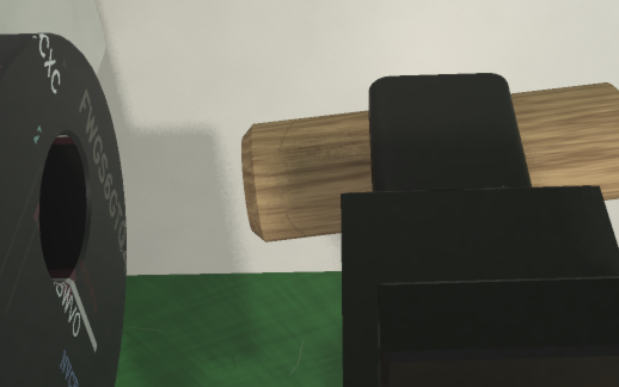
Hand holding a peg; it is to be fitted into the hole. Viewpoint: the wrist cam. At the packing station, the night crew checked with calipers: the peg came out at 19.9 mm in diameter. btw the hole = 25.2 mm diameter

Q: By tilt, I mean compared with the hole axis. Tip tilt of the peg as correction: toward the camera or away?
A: As correction, the tip should be tilted 2° away from the camera.
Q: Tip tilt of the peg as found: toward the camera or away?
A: As found, the tip is tilted 2° toward the camera.
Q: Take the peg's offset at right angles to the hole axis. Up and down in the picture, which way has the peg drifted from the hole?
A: Up
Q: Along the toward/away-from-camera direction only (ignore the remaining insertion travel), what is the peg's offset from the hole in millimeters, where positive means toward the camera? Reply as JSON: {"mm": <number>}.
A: {"mm": 4.0}
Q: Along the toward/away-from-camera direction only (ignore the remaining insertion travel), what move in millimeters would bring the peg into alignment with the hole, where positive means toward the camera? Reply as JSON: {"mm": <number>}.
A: {"mm": -4.0}
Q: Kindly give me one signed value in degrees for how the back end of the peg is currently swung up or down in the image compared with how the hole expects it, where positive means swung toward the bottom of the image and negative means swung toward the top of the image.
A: -5°
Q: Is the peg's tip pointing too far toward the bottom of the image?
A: Yes
